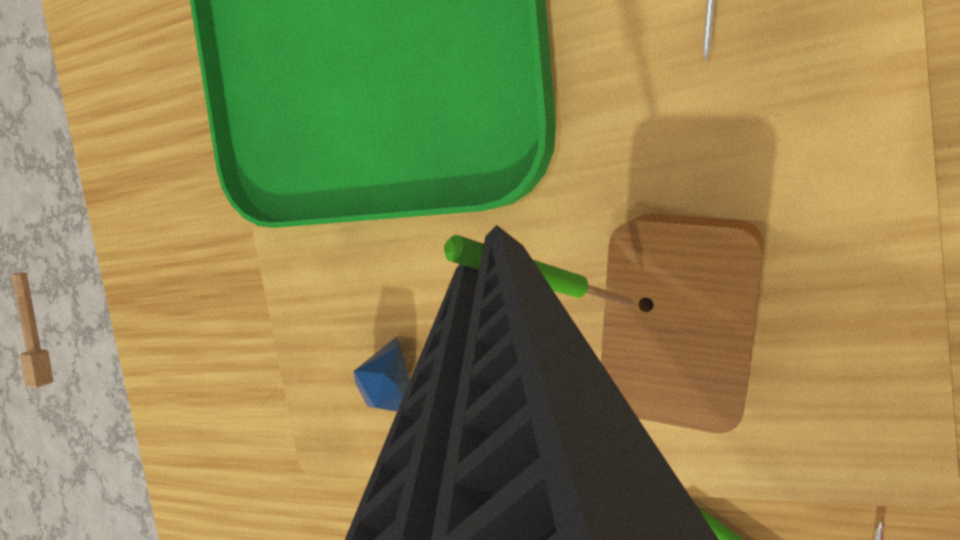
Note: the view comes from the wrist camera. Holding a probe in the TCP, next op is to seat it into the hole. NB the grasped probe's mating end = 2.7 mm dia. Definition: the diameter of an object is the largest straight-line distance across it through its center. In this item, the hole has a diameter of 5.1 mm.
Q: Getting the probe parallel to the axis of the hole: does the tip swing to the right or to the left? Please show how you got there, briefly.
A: Tip at (635, 303)
50 mm back along its center line: (530, 271)
If it were straight, that would be at (595, 345)
The difference has a component of 75.6 px to the left
At about 3.69 px/mm, that's 75.6 / 3.69 = 20.5 mm
Its tail end leans asin(20.5 / 50) = 24° that way, so its tip points to the right
=> left
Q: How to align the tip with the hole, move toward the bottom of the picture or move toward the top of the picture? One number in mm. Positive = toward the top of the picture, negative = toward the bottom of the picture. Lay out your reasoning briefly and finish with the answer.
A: Tip at (635, 303), hole at (646, 304)
Gap along the axis ≈ 7.9 mm
Pushed straight in, it lands at (640, 298)
Its miss has a component of 5.5 px toward the top of the picture
Scale that way ≈ 2.94 px/mm
Offset = 5.5 / 2.94 = 1.9 mm
=> -1.9
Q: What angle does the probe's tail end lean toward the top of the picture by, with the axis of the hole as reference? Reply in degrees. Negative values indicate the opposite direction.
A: 19
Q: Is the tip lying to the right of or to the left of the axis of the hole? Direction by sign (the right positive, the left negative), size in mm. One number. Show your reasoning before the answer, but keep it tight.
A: Tip at (635, 303), hole at (646, 304)
Gap along the axis ≈ 7.9 mm
Pushed straight in, it lands at (640, 298)
Its miss has a component of 6.1 px to the left
Scale that way ≈ 3.06 px/mm
Offset = 6.1 / 3.06 = 2.0 mm
=> -2.0
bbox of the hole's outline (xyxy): [638, 297, 653, 312]
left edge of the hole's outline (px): (638, 304)
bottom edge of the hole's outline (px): (645, 312)
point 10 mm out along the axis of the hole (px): (640, 311)
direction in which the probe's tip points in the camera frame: [0.72, 0.20, 0.66]
